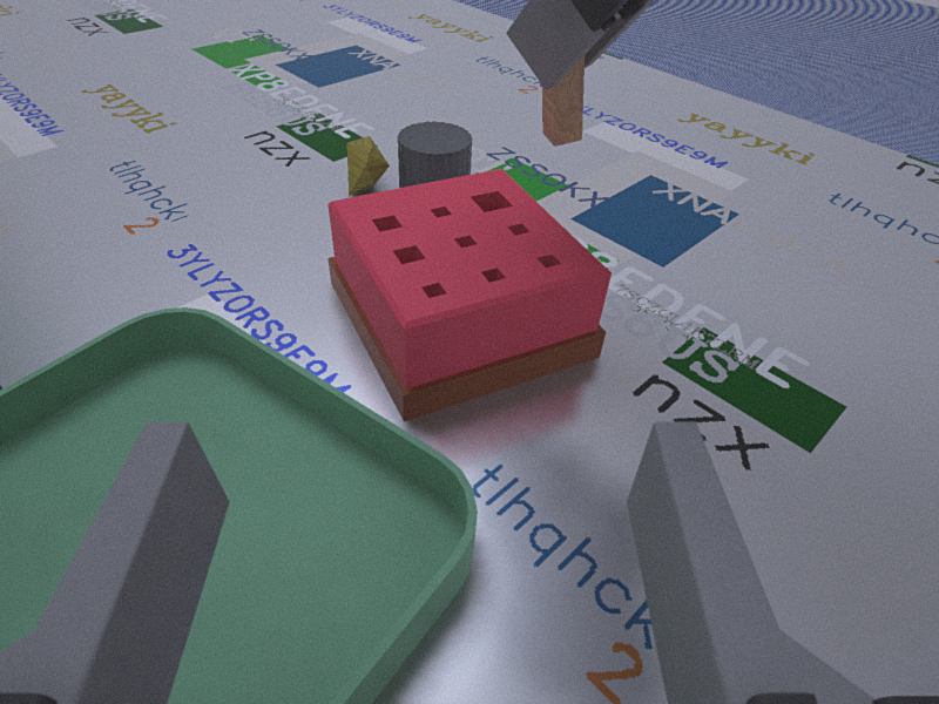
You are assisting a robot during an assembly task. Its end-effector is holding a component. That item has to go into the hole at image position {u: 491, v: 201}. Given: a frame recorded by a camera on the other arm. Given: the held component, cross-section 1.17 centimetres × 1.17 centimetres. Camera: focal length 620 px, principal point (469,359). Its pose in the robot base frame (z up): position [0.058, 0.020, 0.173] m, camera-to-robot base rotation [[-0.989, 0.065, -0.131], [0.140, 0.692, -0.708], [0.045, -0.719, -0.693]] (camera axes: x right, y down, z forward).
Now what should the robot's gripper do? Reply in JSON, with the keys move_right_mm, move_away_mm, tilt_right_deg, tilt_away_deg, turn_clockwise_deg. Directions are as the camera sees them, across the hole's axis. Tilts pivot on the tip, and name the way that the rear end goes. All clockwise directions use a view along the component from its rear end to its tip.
{"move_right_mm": -25.2, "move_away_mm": -10.1, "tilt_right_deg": 8, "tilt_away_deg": 3, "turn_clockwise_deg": -9}
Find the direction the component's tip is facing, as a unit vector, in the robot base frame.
[-0.15, -0.01, -0.99]
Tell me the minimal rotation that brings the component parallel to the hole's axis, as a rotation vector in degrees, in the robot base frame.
[1, -9, 0]
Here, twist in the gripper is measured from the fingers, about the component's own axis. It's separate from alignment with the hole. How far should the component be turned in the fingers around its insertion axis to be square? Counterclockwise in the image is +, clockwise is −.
32°
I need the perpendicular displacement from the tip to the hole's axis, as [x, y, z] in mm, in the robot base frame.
[27.0, 3.3, 0.0]
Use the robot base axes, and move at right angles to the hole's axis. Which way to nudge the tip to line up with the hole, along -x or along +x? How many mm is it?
27 mm +x
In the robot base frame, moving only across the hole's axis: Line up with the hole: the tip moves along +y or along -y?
+y
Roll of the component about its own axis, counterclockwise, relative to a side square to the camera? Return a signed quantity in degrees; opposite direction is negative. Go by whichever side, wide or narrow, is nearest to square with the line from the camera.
23
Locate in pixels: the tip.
(562,138)
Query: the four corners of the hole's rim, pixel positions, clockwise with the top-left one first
(469,196), (498,190), (513,206), (484,212)
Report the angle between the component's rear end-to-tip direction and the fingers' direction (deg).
43
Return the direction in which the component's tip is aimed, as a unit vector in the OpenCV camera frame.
[0.10, 0.69, 0.71]
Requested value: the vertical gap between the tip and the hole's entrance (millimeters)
25
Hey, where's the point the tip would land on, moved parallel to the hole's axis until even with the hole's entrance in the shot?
(553,195)
